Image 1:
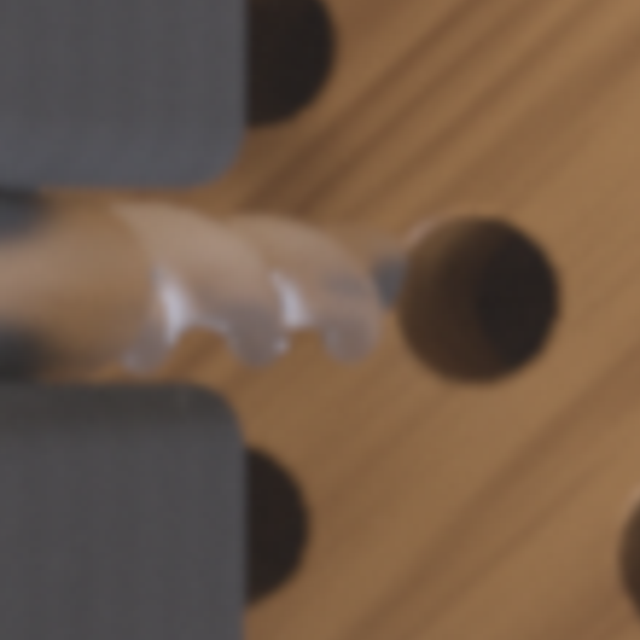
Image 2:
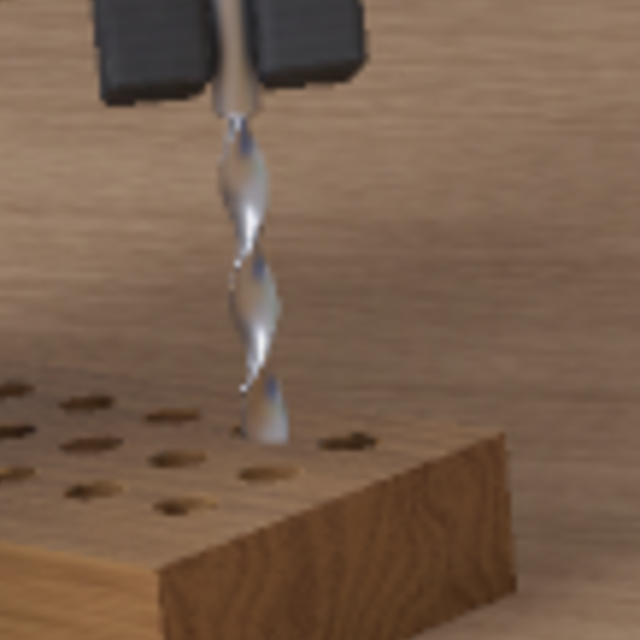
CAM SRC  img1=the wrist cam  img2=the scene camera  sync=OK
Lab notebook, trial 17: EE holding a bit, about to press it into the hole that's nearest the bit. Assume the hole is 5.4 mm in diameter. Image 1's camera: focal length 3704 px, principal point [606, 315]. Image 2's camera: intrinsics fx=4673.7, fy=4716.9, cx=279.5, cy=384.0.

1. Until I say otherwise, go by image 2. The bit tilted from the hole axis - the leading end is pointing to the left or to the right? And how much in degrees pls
0.0°
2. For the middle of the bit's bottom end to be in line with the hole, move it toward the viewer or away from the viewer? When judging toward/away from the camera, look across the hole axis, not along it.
Toward
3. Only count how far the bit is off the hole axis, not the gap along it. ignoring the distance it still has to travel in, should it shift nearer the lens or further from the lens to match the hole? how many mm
nearer the lens, 3.0 mm
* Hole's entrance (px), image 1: [474, 298]
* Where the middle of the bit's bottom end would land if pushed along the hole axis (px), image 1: [380, 294]
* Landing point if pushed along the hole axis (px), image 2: [267, 464]
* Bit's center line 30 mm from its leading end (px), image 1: [53, 286]
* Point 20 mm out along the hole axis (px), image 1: [314, 295]
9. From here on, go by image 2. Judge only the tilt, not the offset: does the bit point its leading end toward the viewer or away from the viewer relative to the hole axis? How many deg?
0.0°
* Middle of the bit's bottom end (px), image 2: [265, 439]
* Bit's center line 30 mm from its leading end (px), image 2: [236, 101]
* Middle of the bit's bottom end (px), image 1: [363, 293]
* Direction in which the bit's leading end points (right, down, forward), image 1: [0.17, 0.00, 0.98]
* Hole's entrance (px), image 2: [269, 473]
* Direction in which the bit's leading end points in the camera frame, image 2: [0.08, 0.97, 0.25]
